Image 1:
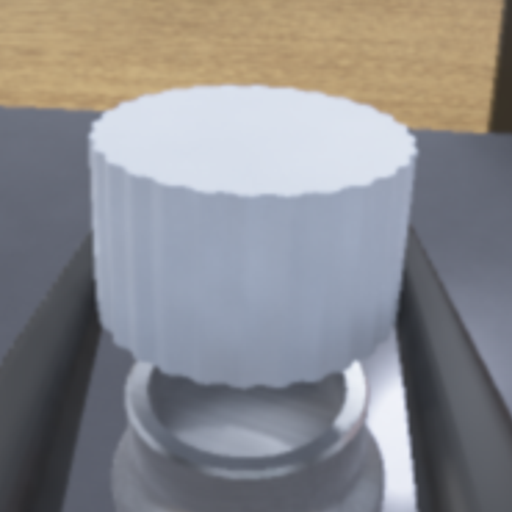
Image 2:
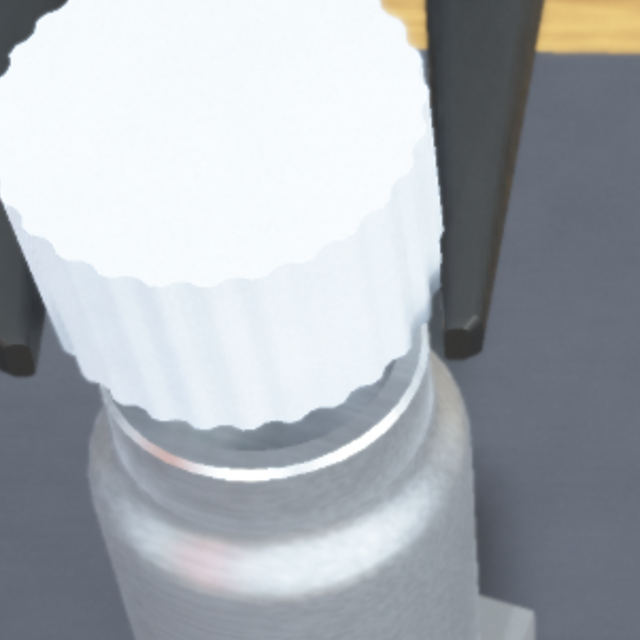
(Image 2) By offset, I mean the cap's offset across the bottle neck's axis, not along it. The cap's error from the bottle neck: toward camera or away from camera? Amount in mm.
Toward camera, 1.4 mm.
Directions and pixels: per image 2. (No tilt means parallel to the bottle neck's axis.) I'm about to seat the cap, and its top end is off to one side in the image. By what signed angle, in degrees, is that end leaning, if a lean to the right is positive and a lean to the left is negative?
-3°
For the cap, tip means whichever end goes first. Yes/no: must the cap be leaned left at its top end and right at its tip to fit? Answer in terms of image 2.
no
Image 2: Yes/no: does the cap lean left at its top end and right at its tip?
yes
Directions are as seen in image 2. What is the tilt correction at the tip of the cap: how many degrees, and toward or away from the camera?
6° toward the camera
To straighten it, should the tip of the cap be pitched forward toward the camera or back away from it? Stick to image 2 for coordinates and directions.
The tip should be pitched forward toward the camera.
